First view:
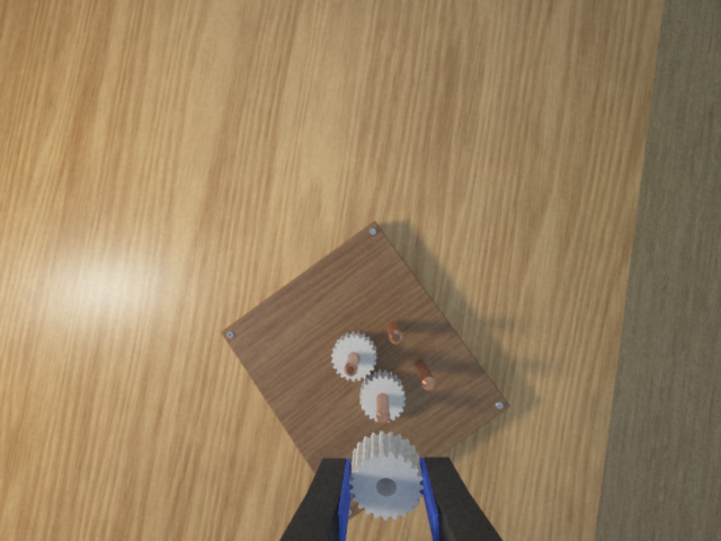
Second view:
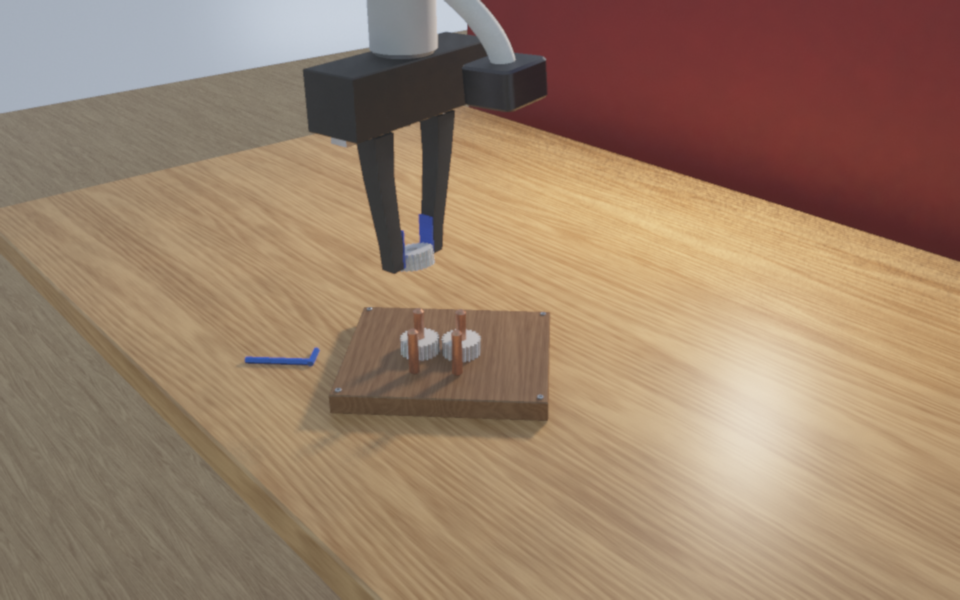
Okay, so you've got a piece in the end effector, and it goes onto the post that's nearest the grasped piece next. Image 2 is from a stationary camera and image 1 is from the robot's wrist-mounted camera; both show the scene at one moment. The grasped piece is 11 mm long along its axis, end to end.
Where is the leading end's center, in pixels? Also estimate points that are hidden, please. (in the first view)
(385, 462)

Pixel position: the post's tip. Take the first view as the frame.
(383, 417)

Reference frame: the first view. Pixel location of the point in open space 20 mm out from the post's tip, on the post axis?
(384, 439)

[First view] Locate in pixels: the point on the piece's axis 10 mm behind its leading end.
(386, 483)

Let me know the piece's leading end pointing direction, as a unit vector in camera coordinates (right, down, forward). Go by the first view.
[0.06, -0.13, 0.99]

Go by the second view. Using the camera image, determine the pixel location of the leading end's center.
(415, 264)

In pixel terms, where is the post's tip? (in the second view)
(418, 309)

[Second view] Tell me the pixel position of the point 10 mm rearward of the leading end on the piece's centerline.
(412, 251)

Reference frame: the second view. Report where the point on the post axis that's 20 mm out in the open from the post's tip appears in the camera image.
(417, 283)

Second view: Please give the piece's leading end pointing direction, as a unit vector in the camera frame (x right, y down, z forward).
[0.14, 0.93, 0.35]

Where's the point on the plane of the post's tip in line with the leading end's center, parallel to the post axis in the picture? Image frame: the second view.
(417, 308)

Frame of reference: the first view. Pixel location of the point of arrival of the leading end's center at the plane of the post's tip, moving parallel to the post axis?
(383, 420)

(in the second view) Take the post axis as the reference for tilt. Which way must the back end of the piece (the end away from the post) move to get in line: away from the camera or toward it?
Toward it

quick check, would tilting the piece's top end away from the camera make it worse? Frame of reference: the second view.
yes

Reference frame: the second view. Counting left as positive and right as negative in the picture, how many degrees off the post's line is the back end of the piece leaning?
7°

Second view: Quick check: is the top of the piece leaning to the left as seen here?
Yes.
